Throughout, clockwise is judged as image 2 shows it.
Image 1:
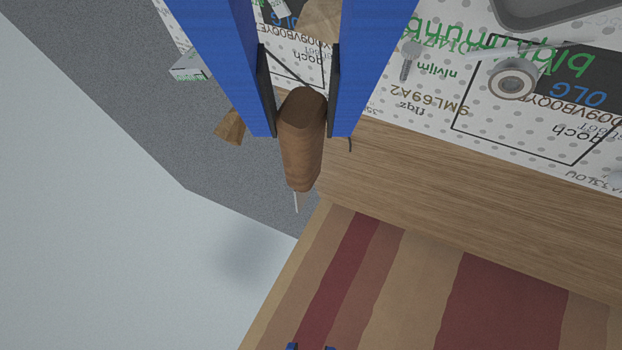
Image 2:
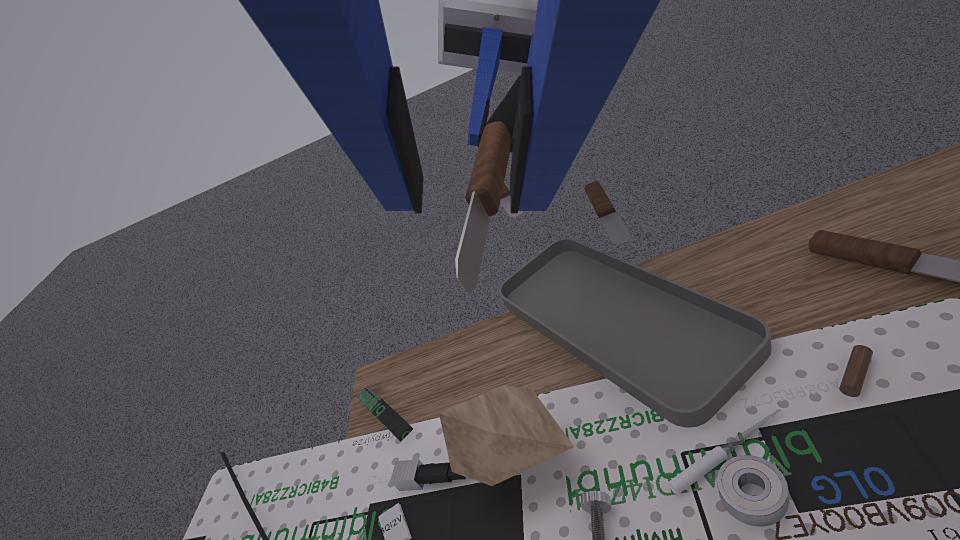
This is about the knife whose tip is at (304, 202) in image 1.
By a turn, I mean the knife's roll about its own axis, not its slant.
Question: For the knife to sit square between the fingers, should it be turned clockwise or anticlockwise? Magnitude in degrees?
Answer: 28 degrees clockwise

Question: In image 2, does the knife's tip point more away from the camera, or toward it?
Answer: Toward
